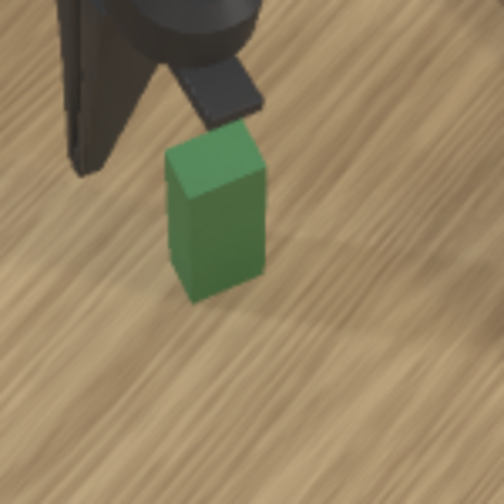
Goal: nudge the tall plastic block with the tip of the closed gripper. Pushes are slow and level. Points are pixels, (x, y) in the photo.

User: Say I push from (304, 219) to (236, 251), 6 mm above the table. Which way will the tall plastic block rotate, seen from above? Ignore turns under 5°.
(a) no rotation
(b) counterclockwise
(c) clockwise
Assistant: a
